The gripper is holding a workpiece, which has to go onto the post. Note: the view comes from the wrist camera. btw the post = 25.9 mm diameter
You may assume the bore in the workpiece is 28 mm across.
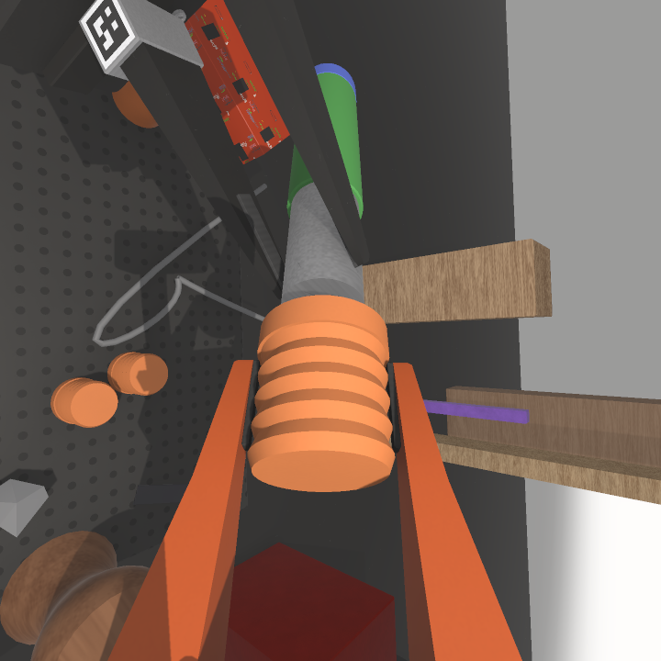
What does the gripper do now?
It's lined up and straight, so slide it straight on.
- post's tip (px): [322, 306]
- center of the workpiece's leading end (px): [323, 335]
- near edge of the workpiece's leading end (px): [325, 294]
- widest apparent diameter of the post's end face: 83 px
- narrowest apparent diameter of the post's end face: 53 px
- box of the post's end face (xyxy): [281, 278, 364, 331]
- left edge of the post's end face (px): [281, 306]
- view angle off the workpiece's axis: 54.9°
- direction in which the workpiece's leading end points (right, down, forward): [0.01, -0.80, 0.60]
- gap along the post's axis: 10.9 mm
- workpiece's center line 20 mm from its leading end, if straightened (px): [322, 397]
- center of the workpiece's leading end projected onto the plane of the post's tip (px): [324, 307]
